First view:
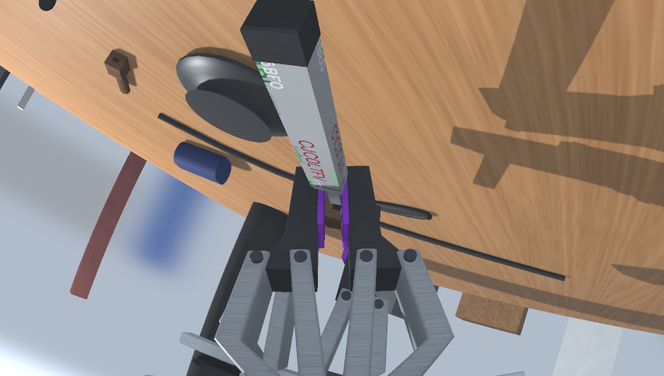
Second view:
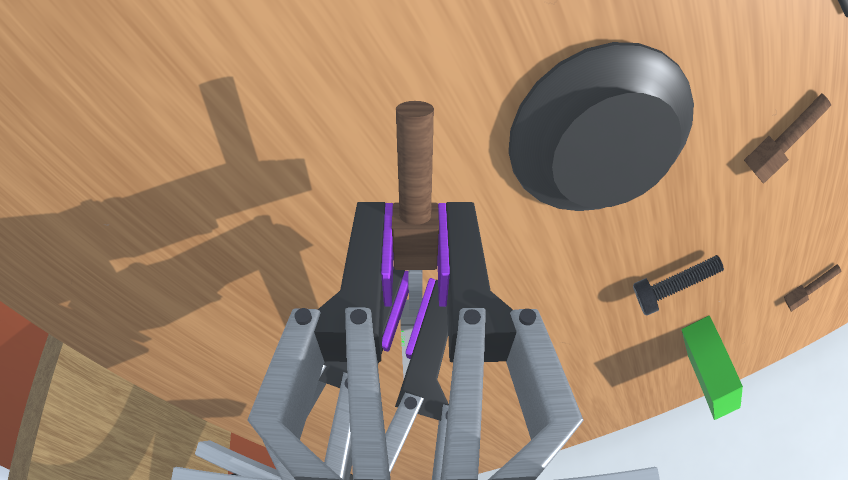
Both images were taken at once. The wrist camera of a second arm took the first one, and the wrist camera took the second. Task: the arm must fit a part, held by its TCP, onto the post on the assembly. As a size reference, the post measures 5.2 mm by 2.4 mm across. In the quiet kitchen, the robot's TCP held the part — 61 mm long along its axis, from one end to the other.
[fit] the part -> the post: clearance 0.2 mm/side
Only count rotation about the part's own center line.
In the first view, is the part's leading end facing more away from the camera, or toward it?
Toward
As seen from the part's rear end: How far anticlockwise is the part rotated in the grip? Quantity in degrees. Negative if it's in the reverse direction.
0
